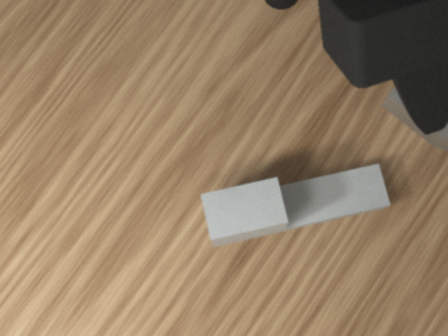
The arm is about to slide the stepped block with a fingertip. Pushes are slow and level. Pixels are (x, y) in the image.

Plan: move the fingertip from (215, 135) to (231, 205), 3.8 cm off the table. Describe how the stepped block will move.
It slides, and turns counterclockwise by about 10° (seen from above).
